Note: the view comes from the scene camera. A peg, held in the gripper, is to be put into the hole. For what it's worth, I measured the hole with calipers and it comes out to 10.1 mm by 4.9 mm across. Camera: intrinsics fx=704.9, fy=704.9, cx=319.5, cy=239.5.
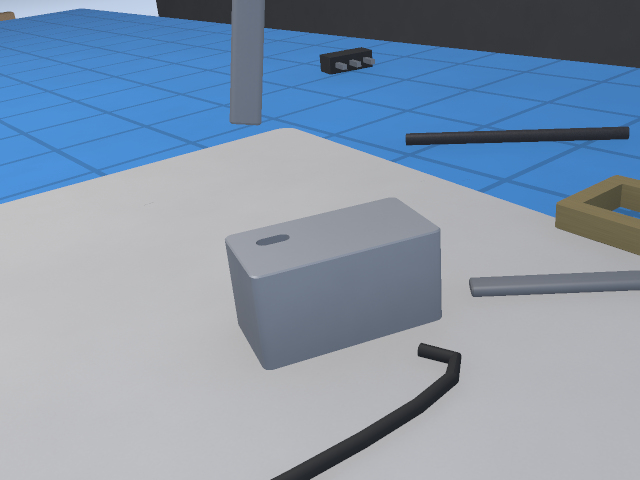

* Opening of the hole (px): x=272, y=239
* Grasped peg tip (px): x=245, y=124
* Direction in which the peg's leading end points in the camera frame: [-0.05, 0.97, 0.23]
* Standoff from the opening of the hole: 33.1 mm
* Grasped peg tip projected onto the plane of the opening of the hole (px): x=260, y=231
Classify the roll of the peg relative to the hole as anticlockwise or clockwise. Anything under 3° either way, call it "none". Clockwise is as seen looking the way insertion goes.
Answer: Clockwise
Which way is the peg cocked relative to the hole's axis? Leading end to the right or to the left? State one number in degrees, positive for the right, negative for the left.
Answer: -9
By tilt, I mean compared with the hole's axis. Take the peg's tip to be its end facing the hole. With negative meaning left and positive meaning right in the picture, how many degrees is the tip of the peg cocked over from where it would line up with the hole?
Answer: -9°
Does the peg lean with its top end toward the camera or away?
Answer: away
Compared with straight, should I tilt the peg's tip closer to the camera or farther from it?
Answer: Farther from the camera.
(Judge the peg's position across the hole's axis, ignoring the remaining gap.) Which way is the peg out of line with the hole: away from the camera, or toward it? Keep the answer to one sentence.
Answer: It is out of line away from the camera.
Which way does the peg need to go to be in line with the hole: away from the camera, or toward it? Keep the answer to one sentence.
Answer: It needs to go toward the camera.
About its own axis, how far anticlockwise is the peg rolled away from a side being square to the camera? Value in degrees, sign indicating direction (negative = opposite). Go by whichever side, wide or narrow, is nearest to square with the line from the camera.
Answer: -7
